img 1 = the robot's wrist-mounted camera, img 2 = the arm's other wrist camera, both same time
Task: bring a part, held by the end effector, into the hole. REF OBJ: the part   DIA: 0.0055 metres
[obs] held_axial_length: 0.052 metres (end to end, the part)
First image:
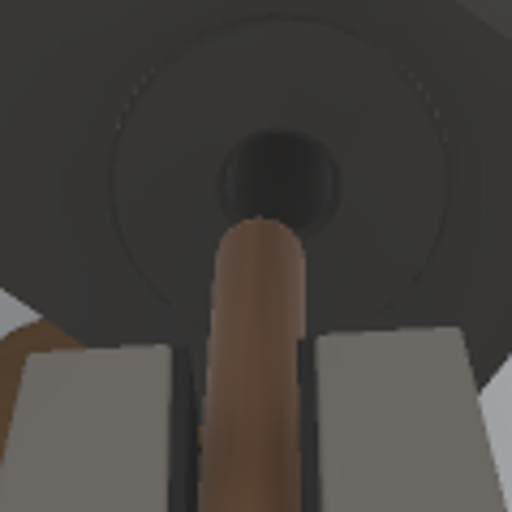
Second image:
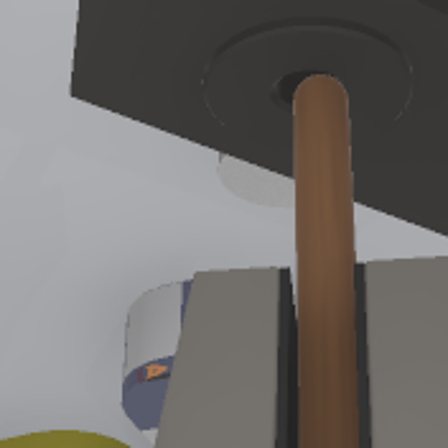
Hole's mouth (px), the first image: (279, 186)
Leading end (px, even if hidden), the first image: (260, 245)
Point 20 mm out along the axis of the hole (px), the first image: (277, 325)
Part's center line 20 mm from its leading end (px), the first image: (255, 393)
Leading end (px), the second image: (320, 79)
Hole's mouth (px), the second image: (308, 93)
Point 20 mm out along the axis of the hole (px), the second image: (313, 272)
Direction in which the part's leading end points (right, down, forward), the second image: [-0.03, -0.73, 0.68]
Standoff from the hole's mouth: 0.9 mm
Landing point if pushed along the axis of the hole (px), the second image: (319, 72)
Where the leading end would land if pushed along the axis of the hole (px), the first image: (260, 240)
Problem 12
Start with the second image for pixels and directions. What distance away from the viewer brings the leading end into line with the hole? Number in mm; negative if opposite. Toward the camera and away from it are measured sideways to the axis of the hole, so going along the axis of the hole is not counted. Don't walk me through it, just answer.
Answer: 3.5
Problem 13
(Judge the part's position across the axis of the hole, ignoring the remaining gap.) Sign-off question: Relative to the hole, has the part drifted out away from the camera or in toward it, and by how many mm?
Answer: In toward the camera, 3.5 mm
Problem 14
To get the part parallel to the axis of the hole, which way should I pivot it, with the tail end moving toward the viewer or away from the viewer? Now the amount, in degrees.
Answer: 0.0°
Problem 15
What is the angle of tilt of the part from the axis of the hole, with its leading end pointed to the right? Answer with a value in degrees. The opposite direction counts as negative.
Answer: 0.0
